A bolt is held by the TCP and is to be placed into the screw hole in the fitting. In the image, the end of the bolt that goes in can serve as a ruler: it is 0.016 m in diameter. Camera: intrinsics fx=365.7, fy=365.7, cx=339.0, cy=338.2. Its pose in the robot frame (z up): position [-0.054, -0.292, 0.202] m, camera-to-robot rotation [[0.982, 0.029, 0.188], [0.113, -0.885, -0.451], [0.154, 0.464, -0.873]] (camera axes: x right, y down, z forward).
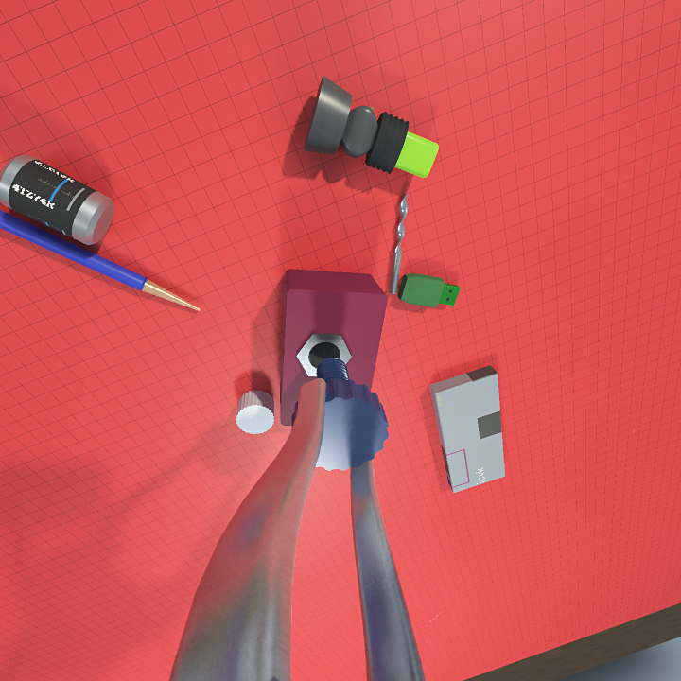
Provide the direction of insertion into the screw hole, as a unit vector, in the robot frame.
[0.00, 0.00, -1.00]
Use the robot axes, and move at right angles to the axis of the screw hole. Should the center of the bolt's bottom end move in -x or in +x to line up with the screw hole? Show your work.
Move right ≈ -1.9 mm, along [0.96, 0.30, 0.00]
Move away from the camera ≈ -0.8 mm, along [0.30, -0.96, 0.00]
x: -1.9 × 0.96 + -0.8 × 0.3 = -2.1 mm
So: -x
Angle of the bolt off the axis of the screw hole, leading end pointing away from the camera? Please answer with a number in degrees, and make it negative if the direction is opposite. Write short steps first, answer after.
If it were straight, the bolt would be seen about 34° from end-on
It's seen about 34° from end-on
Its rear end leans 34 - 34 = 0°
So: 0
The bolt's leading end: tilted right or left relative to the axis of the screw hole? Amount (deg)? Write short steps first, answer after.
Leading end at x=331, y=370
30 mm back along its center line: x=337, y=408
If it were straight, that would be at x=340, y=407
The difference has a component of 4.1 px left
At about 2.32 px/mm, that's 4.1 / 2.32 = 1.8 mm
Its rear end leans asin(1.8 / 30) = 3° that way, so its leading end points right
So: right, 3°
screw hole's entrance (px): x=324, y=356
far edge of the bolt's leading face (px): x=334, y=381
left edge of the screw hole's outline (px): x=308, y=360
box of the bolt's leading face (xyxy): [317, 357, 345, 381]
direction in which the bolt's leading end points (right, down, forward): [-0.10, -0.48, 0.87]
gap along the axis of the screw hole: 13.2 mm
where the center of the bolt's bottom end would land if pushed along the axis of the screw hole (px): x=328, y=356
